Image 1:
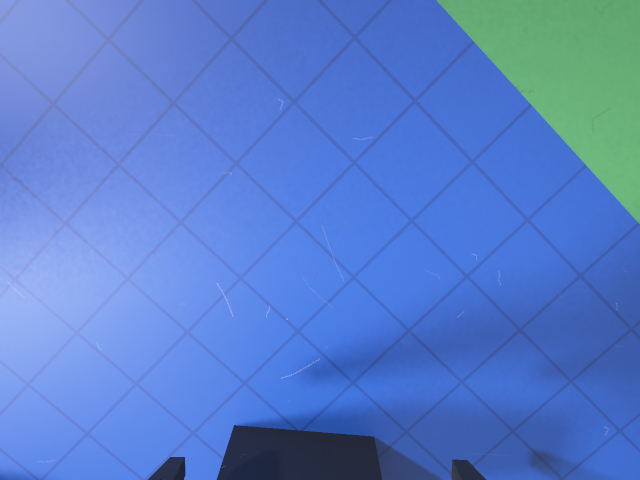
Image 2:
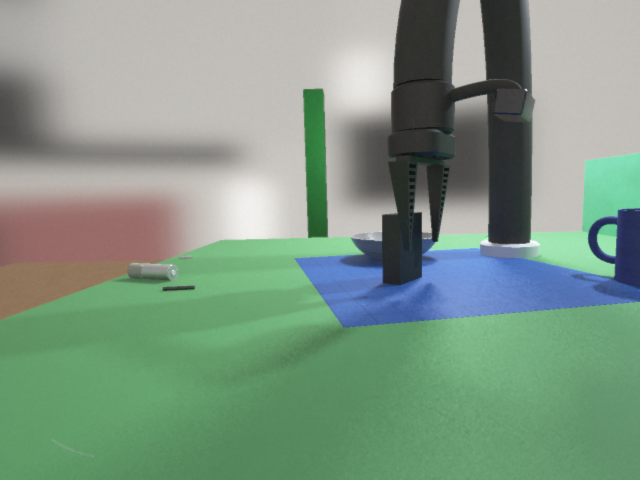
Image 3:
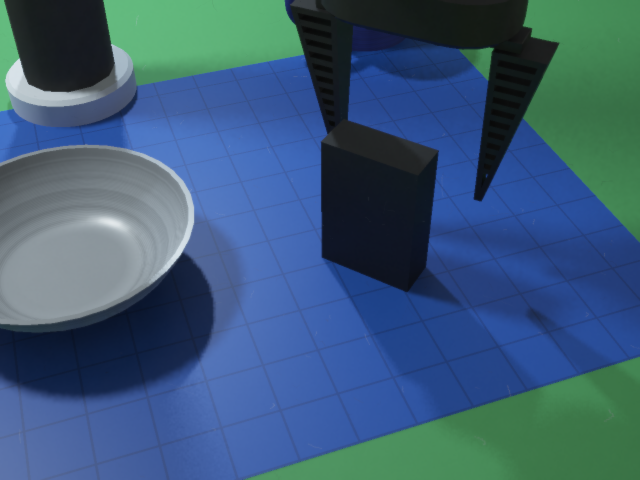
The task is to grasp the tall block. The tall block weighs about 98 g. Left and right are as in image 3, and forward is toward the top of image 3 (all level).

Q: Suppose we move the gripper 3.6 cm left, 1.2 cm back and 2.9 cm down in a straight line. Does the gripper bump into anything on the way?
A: Yes
